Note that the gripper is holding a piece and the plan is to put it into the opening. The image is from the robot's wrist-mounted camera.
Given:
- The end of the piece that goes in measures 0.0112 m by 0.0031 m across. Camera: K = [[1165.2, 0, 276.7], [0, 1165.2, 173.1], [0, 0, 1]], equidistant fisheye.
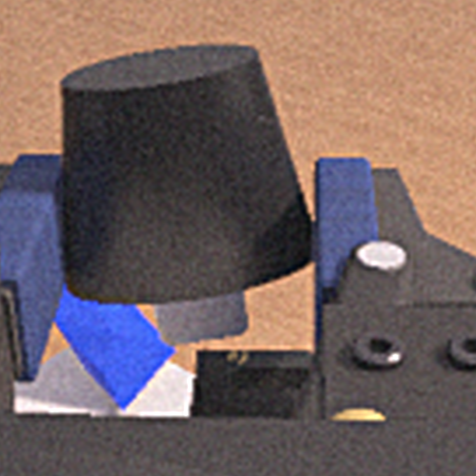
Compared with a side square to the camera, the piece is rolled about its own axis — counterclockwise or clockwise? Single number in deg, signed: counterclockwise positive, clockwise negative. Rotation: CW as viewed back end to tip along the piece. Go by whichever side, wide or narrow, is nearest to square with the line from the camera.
-2

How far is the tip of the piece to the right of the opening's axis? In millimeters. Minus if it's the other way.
-9.1

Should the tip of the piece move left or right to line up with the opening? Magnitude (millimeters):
9.1 mm right

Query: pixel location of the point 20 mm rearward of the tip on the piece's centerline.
[180, 196]

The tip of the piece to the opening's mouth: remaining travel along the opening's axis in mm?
2.1 mm

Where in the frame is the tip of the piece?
[204, 333]

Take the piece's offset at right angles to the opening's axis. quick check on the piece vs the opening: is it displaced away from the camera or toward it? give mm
away from the camera, 6.3 mm

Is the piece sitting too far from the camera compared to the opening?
Yes

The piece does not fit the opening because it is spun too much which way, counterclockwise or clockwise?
counterclockwise

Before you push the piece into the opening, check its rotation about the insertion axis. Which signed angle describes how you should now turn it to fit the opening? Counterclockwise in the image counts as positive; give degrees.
-8°

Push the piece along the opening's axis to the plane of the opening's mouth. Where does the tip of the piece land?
[205, 347]

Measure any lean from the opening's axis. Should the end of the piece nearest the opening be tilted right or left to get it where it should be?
left

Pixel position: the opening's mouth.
[280, 378]

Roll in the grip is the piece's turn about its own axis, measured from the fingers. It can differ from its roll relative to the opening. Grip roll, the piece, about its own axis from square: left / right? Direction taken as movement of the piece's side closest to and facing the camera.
right

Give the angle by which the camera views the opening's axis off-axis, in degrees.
51

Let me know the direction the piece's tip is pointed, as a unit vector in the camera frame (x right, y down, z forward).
[0.10, 0.85, 0.51]

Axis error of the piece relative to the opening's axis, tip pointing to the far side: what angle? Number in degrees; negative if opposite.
2
